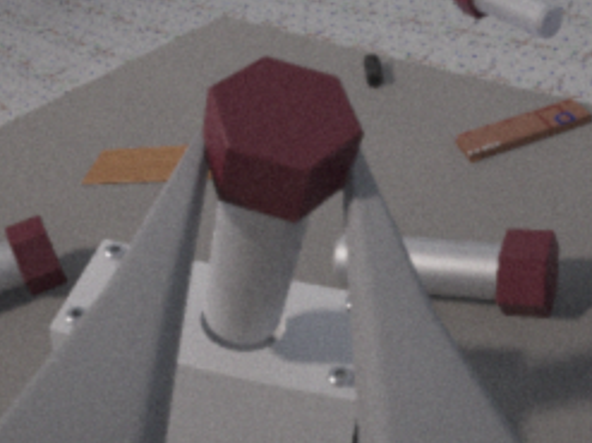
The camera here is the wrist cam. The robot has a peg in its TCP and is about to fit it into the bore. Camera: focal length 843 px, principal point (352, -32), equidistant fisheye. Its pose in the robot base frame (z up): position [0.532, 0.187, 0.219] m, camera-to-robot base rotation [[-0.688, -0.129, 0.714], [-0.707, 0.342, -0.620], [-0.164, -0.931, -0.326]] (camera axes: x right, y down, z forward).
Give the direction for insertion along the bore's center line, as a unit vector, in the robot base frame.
[0.22, 0.16, -0.96]

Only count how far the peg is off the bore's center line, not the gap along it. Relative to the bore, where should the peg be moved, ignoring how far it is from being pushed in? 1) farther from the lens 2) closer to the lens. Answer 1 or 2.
1

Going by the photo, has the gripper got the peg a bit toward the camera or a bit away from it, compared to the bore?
A bit toward the camera, 6.1 mm.

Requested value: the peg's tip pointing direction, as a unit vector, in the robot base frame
[0.44, 0.06, -0.90]

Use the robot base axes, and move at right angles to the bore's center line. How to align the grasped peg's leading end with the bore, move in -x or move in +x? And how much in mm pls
4.4 mm +x

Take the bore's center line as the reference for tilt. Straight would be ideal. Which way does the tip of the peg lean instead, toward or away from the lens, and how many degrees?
Away from the lens, 14°

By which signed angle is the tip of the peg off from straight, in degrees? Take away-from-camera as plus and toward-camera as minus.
+14°

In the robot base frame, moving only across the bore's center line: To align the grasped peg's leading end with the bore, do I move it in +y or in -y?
-y

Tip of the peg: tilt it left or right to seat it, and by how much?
Right by 5°

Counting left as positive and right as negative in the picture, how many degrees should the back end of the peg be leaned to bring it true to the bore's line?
5°

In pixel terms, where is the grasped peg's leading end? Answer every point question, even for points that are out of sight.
(241, 314)

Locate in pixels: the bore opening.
(243, 320)

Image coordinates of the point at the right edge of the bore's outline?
(285, 323)

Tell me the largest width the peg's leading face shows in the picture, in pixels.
61

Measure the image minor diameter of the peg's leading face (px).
51

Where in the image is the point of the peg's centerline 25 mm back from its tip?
(253, 257)

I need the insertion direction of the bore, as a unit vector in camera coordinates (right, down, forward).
[-0.11, 0.92, 0.37]

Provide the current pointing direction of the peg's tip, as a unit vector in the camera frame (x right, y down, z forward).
[-0.20, 0.80, 0.57]

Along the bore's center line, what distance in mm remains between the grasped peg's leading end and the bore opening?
8.5 mm

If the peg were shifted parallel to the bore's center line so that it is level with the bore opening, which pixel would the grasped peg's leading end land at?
(240, 338)

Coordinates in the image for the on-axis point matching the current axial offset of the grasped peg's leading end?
(244, 297)
